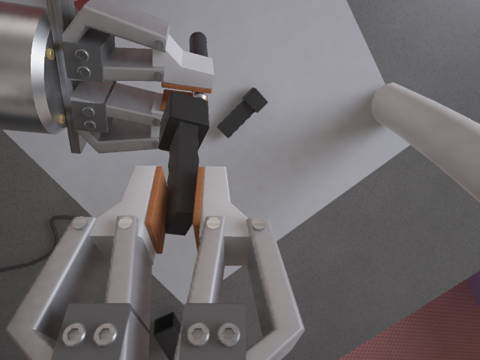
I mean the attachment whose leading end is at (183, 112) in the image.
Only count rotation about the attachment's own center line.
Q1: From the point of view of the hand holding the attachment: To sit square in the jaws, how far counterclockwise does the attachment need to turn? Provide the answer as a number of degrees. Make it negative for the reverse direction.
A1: 22.7
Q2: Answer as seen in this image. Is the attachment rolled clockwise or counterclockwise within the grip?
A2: clockwise
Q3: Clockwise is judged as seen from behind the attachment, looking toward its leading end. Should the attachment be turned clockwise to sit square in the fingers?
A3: no
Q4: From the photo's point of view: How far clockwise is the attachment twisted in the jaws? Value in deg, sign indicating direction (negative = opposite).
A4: 22.7
